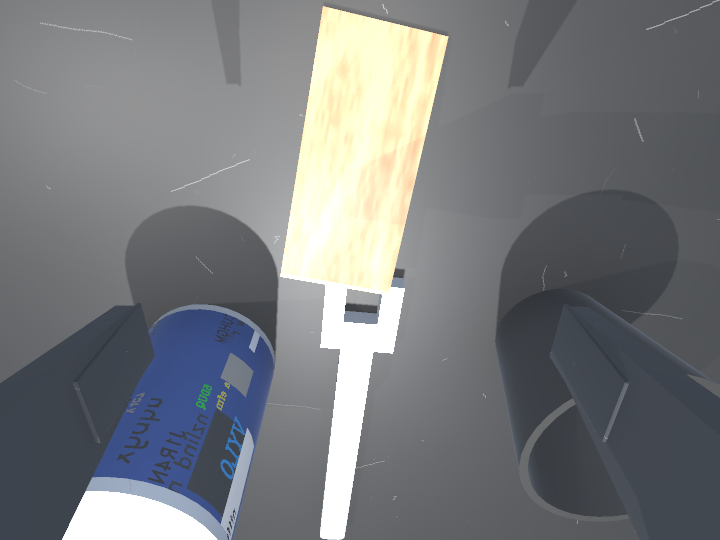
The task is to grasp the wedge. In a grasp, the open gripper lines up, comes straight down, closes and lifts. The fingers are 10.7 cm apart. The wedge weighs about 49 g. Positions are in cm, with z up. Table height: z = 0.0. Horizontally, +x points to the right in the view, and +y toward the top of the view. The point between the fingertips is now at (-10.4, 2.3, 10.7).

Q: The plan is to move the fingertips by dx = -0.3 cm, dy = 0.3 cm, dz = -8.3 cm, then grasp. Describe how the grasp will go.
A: The fingers miss it, and close on air.

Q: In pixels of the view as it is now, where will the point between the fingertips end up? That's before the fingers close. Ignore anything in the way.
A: (347, 209)

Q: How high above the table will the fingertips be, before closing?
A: 2.4 cm
